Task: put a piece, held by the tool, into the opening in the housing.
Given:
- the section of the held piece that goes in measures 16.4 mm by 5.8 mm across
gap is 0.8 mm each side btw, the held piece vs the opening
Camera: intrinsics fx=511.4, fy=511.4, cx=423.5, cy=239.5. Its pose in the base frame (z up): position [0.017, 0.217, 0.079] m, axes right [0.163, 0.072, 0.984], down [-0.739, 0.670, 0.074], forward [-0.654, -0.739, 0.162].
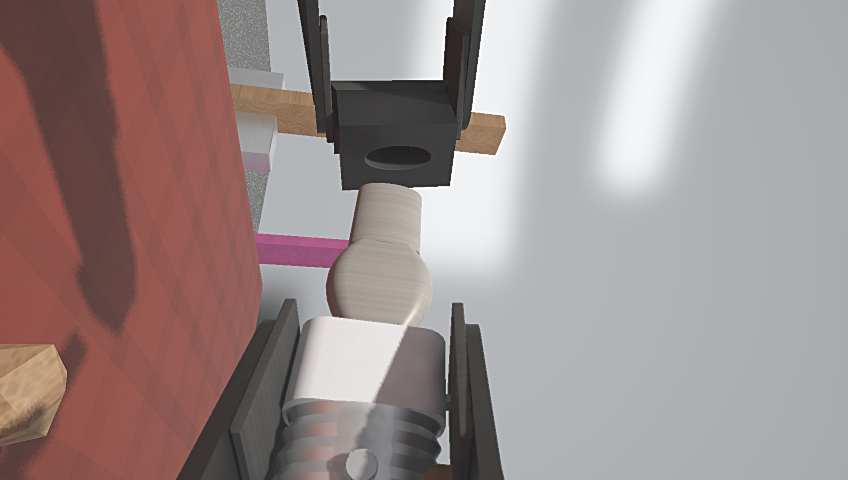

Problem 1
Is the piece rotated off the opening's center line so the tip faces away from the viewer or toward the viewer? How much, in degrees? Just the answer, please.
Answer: Away, 2°
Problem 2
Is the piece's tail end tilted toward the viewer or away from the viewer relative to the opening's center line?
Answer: Toward
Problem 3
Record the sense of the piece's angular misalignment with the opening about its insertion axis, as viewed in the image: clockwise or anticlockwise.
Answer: clockwise
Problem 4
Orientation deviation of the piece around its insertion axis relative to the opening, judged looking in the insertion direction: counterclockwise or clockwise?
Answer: clockwise
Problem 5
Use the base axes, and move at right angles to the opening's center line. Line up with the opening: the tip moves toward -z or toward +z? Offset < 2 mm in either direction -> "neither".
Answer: +z
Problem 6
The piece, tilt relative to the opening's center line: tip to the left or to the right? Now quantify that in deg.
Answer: Right, 10°
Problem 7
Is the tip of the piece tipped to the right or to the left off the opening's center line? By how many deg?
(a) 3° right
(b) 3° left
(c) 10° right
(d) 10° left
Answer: c
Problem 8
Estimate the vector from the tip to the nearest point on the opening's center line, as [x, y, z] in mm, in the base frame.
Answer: [2.0, -0.3, 3.5]
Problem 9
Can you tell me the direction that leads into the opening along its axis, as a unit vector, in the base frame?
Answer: [0.00, -1.00, -0.09]
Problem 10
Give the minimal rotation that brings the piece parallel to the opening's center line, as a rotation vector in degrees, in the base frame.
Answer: [11, 0, -1]
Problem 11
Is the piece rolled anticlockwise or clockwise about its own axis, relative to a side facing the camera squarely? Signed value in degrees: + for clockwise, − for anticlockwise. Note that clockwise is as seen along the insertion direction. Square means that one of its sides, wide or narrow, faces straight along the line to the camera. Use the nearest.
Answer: +2
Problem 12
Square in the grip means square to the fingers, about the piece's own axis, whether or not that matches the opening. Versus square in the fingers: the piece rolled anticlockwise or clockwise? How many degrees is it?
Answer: Clockwise, 9°
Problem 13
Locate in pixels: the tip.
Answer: (390, 192)
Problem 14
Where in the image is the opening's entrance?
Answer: (398, 158)
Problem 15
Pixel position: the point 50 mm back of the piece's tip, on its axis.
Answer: (372, 357)
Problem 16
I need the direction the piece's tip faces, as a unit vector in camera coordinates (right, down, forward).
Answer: [0.02, -0.68, 0.74]
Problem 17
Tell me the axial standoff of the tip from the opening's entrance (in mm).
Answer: 13.2 mm
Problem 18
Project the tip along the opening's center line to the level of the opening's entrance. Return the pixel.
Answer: (385, 163)
